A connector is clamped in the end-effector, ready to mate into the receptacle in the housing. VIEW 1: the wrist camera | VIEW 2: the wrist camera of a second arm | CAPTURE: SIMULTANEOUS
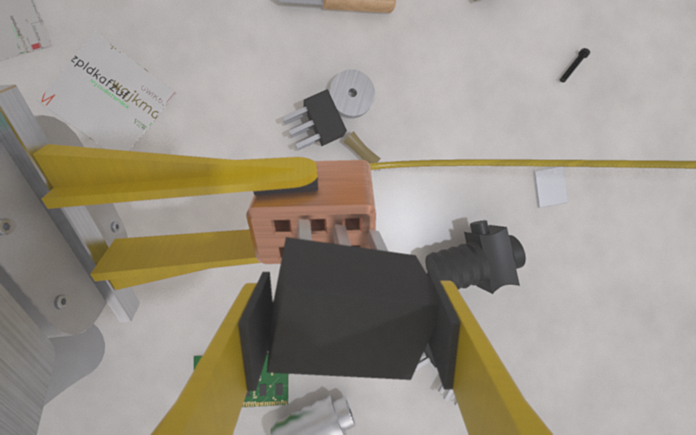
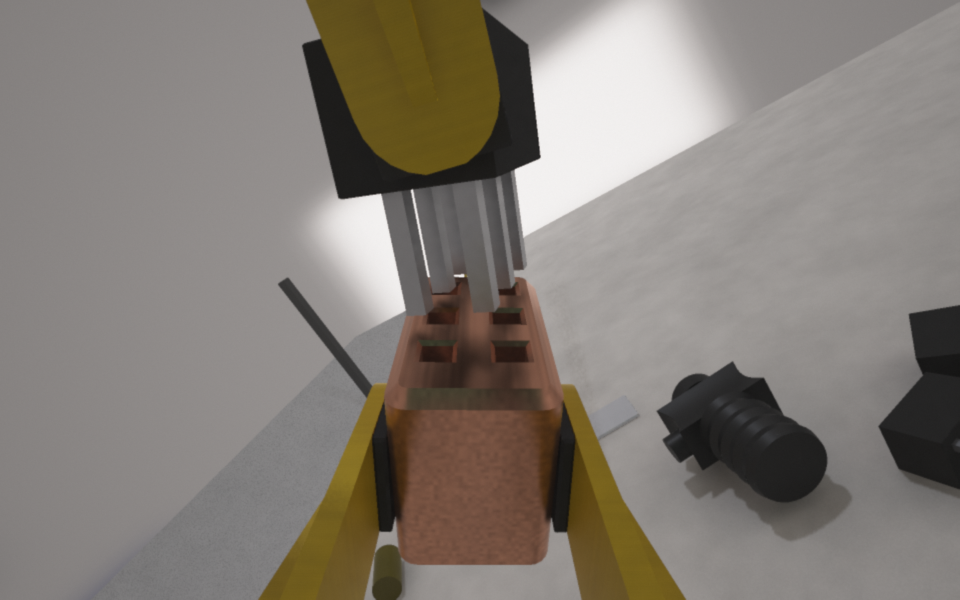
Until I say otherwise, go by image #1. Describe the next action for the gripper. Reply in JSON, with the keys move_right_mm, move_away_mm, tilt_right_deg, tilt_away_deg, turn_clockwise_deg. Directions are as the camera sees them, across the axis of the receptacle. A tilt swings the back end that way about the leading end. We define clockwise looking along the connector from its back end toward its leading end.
{"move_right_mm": -5.8, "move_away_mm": 0.8, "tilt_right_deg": -7, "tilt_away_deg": 10, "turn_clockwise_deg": -16}
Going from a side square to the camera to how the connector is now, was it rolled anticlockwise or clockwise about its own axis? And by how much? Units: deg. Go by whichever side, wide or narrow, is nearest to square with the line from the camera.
Clockwise, 23°
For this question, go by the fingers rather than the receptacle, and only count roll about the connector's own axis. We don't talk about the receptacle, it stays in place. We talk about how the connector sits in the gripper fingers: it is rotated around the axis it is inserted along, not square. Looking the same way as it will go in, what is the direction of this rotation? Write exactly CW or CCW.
CW
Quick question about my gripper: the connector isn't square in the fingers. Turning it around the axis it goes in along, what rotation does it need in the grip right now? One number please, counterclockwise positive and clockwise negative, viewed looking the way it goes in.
14°
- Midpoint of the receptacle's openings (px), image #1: (318,240)
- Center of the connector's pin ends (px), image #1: (334,244)
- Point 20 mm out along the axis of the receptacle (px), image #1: (314,282)
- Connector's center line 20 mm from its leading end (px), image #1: (342,280)
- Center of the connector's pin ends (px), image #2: (473,287)
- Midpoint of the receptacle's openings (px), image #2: (474,315)
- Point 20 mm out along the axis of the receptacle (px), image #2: (474,208)
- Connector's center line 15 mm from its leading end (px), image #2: (460,209)
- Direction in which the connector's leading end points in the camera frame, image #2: [0.16, 0.94, 0.29]
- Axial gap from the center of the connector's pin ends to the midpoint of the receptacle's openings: 2.9 mm
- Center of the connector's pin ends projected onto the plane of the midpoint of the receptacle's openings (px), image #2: (473,301)
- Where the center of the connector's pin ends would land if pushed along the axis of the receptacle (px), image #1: (335,239)
